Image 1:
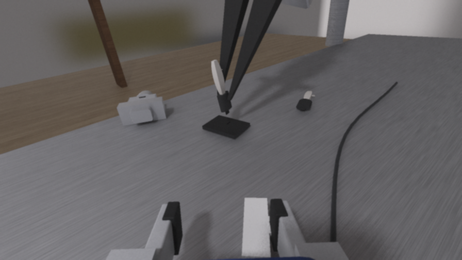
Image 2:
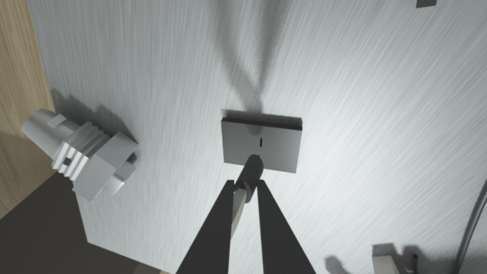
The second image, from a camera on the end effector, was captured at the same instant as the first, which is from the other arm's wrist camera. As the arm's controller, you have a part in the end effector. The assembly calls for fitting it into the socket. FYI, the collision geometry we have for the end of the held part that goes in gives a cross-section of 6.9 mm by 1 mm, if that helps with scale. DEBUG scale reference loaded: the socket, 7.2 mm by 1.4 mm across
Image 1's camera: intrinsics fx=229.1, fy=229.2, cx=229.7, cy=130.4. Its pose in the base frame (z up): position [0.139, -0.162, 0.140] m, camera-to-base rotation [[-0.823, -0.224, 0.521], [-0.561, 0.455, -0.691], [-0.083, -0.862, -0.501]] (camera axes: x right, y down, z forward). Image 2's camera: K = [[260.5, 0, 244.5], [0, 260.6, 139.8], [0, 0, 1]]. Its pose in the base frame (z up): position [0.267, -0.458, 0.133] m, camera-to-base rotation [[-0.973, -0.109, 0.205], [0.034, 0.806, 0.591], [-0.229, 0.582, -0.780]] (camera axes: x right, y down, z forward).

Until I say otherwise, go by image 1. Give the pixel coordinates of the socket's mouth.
[228, 122]
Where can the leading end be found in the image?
[227, 113]
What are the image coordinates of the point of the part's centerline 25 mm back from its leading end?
[222, 94]
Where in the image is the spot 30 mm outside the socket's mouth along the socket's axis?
[226, 100]
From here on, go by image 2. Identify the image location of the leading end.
[258, 158]
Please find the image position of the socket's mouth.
[261, 142]
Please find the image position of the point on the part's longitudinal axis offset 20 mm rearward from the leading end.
[246, 184]
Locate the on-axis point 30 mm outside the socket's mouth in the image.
[250, 176]
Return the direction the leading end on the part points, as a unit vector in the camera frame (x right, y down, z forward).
[0.35, -0.61, 0.71]
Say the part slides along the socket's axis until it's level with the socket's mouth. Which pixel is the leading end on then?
[263, 144]
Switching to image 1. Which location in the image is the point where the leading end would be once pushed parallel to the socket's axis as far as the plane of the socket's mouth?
[228, 123]
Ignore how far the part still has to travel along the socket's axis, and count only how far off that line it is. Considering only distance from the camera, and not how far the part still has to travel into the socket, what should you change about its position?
Move it farther from the camera
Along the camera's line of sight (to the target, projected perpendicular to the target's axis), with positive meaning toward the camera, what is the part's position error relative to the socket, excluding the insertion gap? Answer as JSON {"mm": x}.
{"mm": 2.0}
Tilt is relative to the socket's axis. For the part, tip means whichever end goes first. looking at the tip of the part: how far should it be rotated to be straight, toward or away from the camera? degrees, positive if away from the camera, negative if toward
+2°
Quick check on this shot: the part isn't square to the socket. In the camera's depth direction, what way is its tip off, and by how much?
Toward the camera, 2°
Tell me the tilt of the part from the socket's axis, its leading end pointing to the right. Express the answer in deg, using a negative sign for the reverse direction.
8
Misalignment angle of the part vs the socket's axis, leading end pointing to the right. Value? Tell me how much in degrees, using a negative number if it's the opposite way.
8
